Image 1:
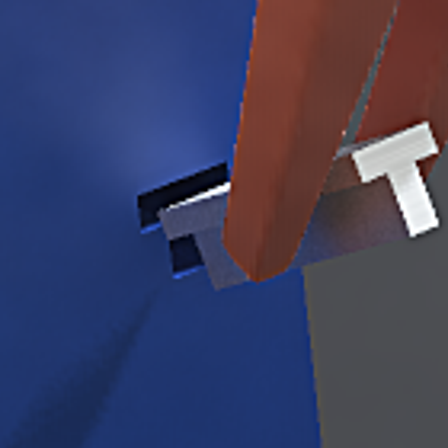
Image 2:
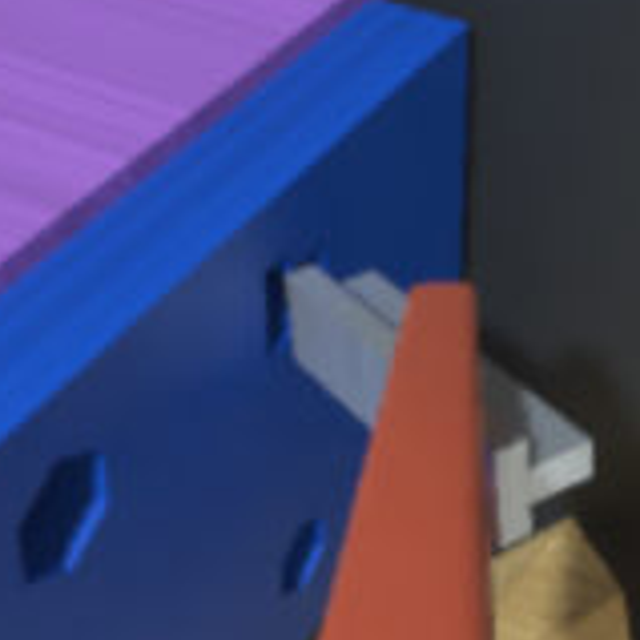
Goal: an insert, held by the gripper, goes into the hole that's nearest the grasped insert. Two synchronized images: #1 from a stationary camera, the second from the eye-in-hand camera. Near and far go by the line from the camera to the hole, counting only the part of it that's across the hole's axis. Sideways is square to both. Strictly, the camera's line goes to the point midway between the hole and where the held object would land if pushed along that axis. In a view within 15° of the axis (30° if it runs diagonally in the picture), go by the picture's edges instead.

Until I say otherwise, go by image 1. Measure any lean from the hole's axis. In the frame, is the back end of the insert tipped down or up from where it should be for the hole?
up
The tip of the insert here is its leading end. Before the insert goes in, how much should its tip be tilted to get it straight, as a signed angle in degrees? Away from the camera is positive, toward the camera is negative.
-17.0°
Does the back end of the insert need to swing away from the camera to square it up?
Yes
